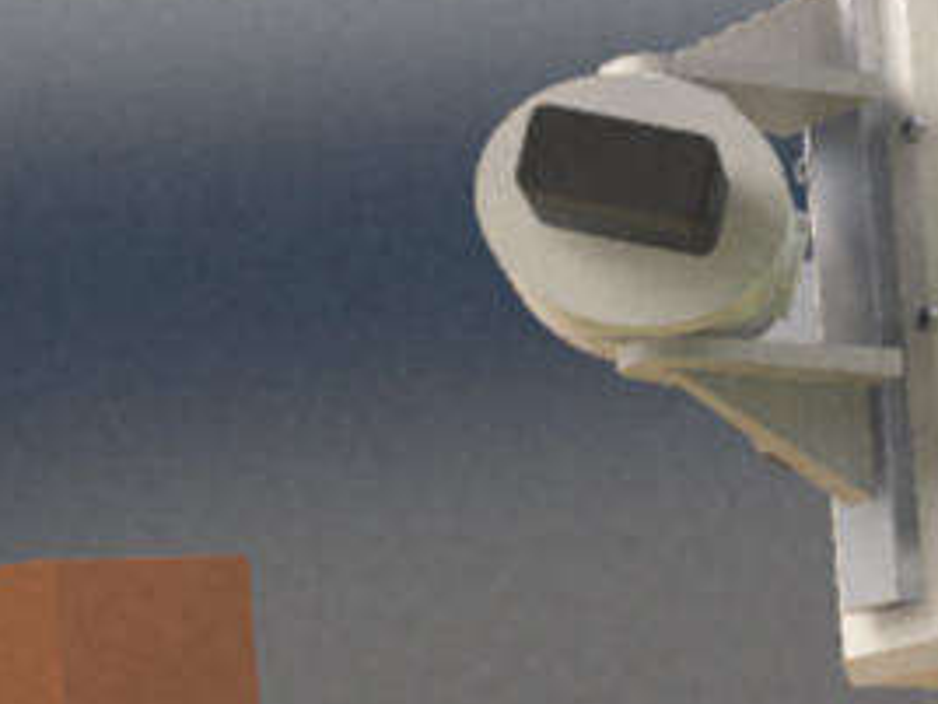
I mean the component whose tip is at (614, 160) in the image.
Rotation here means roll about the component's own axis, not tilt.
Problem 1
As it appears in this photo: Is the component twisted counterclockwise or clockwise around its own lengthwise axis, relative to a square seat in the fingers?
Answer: clockwise

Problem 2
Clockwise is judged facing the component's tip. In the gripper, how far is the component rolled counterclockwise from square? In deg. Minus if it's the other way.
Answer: -17

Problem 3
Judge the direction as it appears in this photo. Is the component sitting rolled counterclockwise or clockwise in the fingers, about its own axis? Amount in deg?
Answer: 17° clockwise

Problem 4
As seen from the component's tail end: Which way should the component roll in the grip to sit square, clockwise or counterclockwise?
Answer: clockwise
